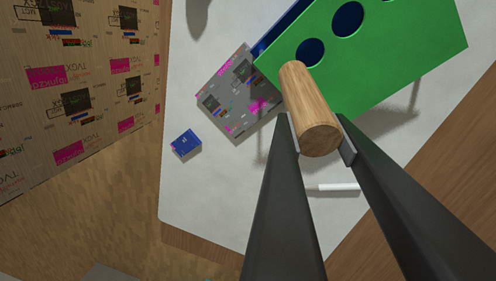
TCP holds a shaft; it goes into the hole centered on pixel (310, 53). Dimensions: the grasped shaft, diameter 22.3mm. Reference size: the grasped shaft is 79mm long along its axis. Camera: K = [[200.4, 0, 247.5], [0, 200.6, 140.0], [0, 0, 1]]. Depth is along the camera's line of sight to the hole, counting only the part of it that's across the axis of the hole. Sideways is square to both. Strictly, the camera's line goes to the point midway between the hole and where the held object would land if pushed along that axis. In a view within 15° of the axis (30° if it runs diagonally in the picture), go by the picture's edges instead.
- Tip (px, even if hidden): [292, 74]
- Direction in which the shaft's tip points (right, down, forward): [0.01, -0.65, 0.76]
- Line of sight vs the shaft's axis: 25 deg
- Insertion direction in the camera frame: [0.02, -0.63, 0.78]
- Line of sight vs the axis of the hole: 21 deg
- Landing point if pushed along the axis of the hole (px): [290, 69]
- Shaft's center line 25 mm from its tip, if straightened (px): [297, 88]

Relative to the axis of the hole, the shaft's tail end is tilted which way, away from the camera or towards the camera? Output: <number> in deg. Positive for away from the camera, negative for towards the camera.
1

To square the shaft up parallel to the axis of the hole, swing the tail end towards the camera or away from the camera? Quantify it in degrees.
1 deg towards
